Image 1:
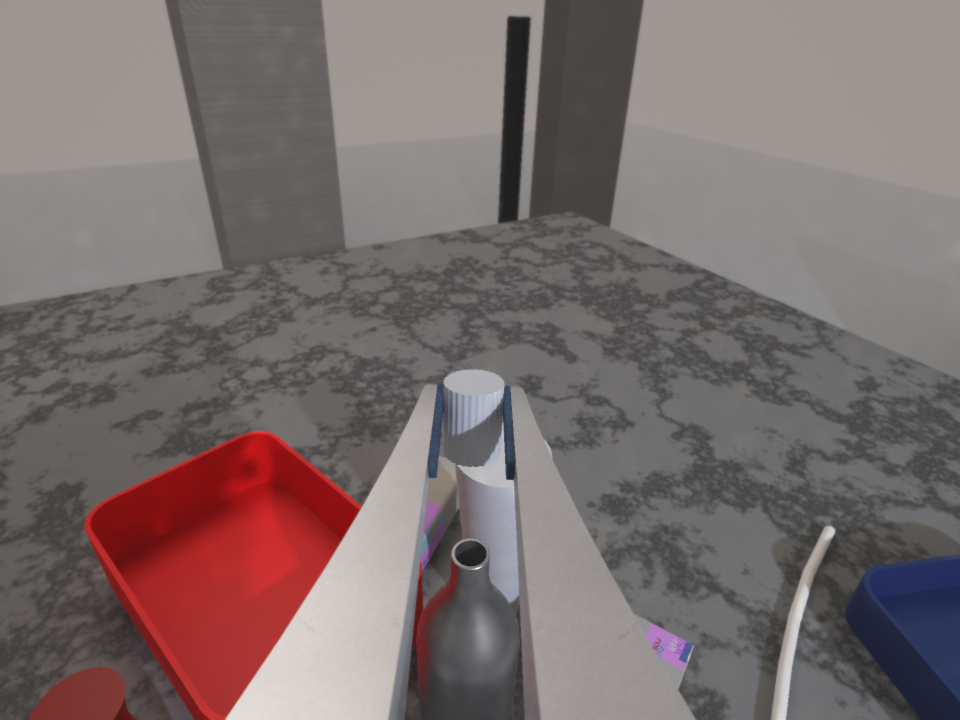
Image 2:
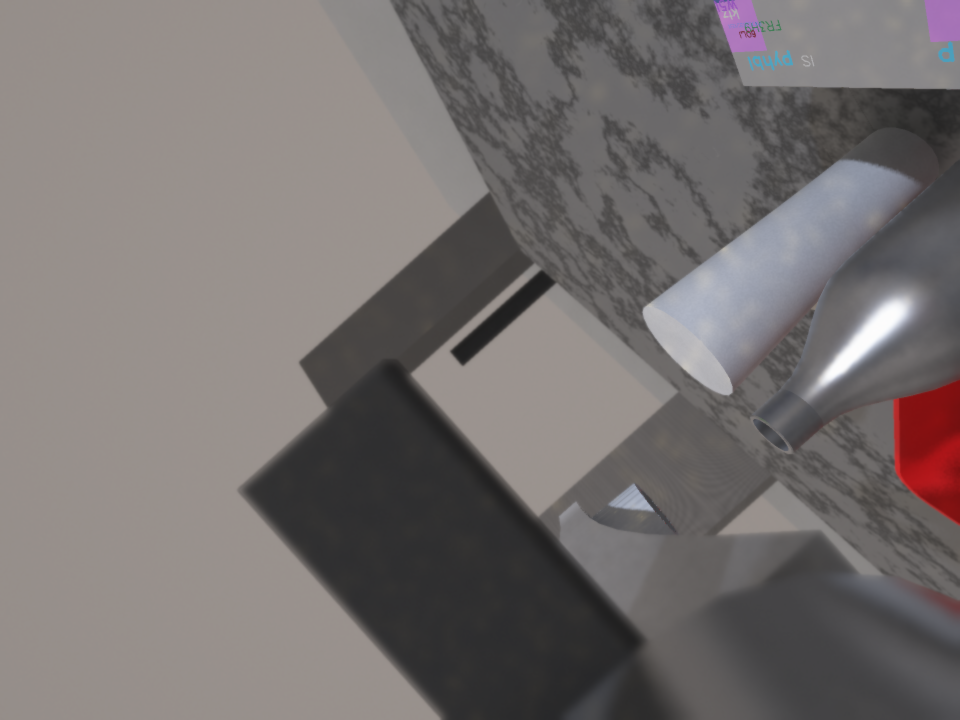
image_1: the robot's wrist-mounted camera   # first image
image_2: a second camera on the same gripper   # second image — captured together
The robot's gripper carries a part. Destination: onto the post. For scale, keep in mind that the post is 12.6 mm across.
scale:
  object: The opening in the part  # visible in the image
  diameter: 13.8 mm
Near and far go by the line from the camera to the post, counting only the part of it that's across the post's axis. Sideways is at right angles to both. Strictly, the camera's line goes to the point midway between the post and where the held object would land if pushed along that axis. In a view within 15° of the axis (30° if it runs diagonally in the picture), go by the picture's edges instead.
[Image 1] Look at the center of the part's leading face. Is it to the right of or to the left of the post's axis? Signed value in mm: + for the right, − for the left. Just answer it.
-0.5

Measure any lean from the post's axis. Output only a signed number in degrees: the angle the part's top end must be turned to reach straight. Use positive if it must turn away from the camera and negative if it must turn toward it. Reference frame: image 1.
-8

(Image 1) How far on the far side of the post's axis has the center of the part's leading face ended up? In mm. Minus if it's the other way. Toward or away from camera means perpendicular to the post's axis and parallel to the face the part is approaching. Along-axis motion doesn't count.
12.8

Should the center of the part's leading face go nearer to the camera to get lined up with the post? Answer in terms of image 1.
yes
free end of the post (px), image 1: (470, 553)
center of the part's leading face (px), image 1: (471, 450)
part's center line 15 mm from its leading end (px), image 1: (473, 408)
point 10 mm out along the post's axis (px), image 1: (471, 531)
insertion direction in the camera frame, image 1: [-0.03, 0.85, 0.52]
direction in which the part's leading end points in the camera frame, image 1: [-0.03, 0.92, 0.40]
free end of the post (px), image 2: (770, 435)
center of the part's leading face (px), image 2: (657, 510)
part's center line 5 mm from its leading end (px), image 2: (642, 521)
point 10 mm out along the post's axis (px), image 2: (739, 462)
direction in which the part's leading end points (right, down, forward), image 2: [0.74, -0.66, -0.14]
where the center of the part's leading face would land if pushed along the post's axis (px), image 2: (747, 430)
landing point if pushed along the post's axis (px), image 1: (470, 523)

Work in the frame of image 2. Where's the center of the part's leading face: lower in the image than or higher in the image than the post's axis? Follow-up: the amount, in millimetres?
4.5 mm higher

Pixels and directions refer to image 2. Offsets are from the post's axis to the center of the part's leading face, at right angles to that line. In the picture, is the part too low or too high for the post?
It's too high in the picture.
